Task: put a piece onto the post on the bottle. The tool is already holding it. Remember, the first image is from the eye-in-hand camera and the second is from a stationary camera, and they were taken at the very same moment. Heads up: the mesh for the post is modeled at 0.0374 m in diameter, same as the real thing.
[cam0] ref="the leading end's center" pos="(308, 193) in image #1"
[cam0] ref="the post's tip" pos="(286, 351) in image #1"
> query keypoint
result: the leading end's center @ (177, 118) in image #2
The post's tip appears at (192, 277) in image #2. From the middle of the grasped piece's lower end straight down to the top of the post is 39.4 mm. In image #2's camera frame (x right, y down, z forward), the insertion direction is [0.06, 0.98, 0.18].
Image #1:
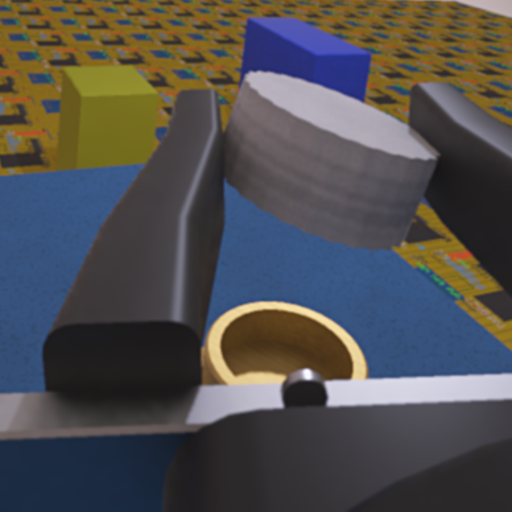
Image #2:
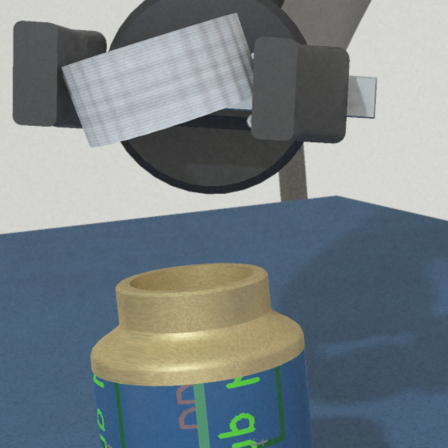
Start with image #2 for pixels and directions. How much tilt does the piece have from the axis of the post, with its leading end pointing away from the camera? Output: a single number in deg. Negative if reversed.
2
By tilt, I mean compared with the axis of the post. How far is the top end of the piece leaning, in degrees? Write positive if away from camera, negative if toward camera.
-2°
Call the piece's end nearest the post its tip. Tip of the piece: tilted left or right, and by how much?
Right by 14°
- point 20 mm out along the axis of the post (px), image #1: (297, 273)
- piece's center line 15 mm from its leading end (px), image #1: (332, 130)
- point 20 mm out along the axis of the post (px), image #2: (184, 197)
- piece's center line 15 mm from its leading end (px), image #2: (155, 57)
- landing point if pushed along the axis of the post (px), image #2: (193, 277)
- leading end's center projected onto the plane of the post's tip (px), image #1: (285, 351)
